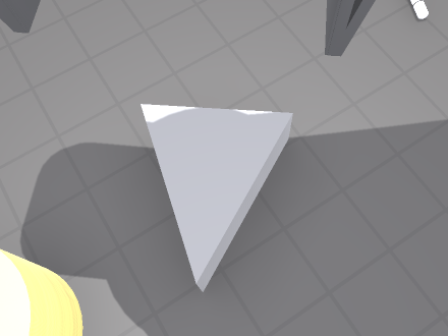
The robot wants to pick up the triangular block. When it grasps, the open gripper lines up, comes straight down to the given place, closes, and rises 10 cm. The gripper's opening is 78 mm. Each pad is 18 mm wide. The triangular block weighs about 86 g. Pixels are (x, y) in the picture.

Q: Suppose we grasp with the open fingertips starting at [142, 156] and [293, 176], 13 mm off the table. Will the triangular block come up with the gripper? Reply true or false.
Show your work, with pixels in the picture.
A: Way in: clear.
The fingers overlap it by 16 mm from their tips.
Width at the pads: 62 mm
Once gripped, the pads press on it about 25° from head-on.
Weight: about 86 g
Center of mass: [212, 172], 5 mm horizontally from the middle of where it's gripped
The pads can hold that.
Answer: true
